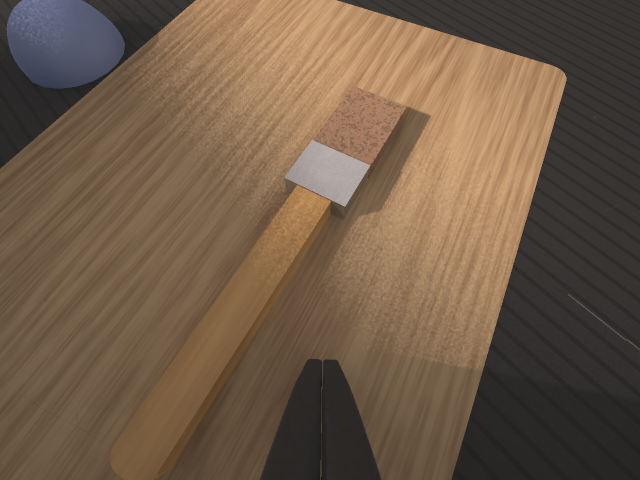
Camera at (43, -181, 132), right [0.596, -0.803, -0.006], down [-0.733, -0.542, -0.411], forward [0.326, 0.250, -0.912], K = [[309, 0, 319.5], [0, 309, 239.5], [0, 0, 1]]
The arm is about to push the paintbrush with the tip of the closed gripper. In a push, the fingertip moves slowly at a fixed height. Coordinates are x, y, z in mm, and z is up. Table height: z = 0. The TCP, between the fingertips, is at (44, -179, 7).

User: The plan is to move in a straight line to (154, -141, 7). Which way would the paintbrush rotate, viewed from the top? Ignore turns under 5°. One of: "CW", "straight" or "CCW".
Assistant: straight
